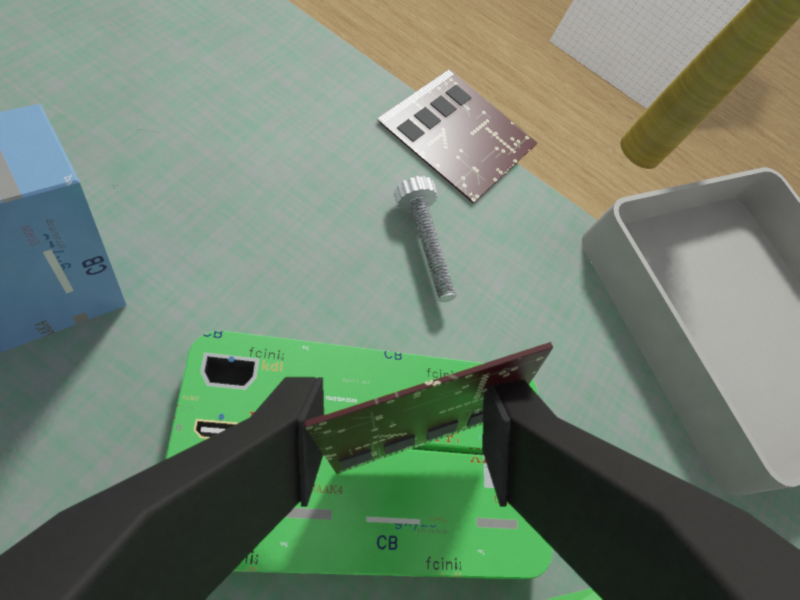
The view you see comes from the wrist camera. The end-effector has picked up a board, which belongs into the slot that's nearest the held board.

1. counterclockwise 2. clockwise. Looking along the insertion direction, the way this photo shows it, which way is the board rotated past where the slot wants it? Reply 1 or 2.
1
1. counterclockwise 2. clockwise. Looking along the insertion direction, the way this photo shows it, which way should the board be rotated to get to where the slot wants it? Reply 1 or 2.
2
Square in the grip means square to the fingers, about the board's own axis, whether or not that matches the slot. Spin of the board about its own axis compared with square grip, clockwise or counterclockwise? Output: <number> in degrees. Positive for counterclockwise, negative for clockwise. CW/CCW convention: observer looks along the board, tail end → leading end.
18
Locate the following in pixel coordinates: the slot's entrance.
[436, 448]
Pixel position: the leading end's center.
[423, 442]
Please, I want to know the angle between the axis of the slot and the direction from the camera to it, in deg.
22°
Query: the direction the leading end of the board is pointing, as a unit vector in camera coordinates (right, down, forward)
[0.00, 0.44, 0.90]
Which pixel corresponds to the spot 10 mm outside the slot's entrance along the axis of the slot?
[445, 442]
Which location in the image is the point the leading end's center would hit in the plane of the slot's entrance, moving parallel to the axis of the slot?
[416, 447]
